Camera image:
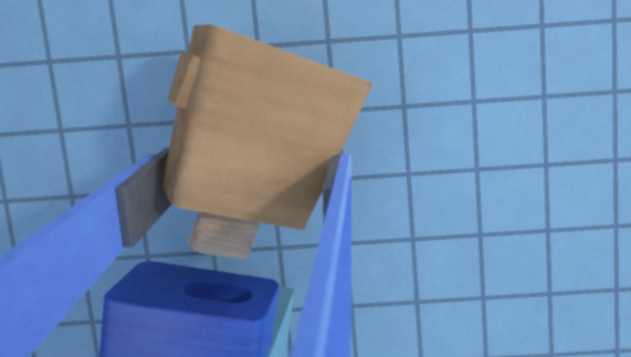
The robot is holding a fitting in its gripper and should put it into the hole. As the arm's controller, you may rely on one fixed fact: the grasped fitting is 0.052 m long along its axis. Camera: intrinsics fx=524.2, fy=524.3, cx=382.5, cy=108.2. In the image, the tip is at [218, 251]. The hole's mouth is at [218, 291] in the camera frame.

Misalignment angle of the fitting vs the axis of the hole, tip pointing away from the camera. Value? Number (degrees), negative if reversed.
-7
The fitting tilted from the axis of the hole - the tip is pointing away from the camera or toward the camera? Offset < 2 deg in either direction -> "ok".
toward
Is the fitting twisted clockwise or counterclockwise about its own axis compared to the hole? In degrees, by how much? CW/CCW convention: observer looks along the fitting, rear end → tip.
counterclockwise, 29 deg
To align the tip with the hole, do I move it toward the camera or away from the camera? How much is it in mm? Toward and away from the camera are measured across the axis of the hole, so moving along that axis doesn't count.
toward, 5.9 mm
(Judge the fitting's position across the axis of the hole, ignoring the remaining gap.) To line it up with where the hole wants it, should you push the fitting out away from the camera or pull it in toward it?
Pull in
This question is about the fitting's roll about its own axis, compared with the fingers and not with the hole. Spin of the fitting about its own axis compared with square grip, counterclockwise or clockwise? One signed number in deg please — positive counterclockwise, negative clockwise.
30
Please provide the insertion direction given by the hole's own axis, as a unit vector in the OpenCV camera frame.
[-0.15, 0.98, 0.15]
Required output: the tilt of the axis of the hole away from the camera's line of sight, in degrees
61 deg
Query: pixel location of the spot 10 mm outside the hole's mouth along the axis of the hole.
[222, 253]
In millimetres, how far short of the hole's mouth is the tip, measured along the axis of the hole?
7.7 mm
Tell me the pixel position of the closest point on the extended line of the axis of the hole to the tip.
[221, 262]
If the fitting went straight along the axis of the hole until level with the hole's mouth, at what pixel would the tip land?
[215, 280]
